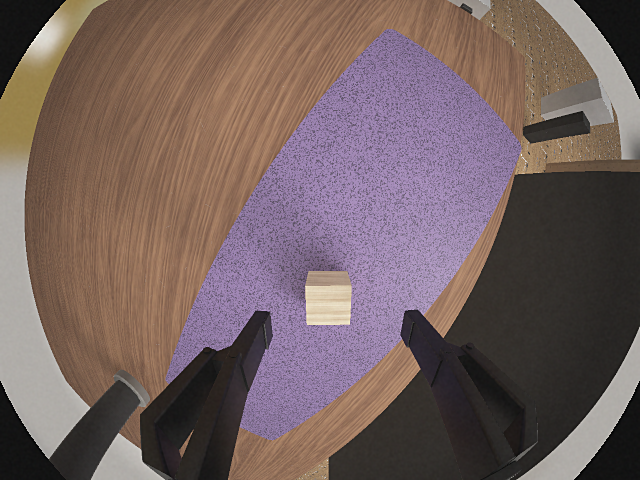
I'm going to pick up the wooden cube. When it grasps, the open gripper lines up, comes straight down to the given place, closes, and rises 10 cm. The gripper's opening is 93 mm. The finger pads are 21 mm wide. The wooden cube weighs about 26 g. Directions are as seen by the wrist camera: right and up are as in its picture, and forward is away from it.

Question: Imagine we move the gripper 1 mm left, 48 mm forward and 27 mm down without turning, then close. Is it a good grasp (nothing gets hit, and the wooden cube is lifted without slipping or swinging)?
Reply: No

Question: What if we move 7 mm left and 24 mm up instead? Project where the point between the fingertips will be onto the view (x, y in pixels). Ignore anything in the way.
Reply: (329, 293)
